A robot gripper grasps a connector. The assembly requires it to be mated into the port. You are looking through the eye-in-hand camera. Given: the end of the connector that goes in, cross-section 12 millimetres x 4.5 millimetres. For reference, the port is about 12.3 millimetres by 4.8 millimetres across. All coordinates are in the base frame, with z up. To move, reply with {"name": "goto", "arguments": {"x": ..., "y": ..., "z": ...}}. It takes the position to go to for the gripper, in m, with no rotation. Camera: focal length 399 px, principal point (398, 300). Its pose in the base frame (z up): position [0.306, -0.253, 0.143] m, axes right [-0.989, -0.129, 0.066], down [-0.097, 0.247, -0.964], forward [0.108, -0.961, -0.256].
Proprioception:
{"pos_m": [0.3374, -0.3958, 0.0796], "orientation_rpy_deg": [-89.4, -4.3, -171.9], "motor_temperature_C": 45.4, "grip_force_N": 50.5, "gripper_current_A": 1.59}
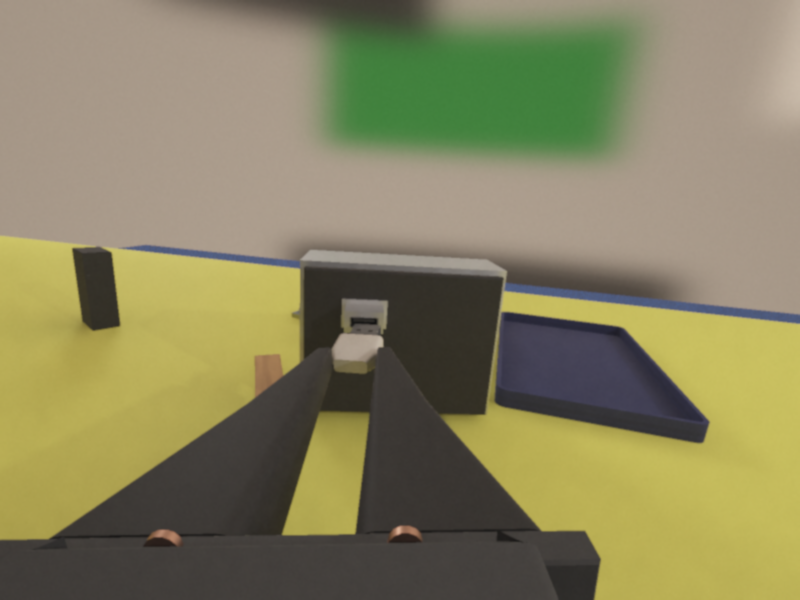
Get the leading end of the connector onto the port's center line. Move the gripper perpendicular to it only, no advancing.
{"name": "goto", "arguments": {"x": 0.3392, "y": -0.3954, "z": 0.0814}}
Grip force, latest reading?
50.5 N
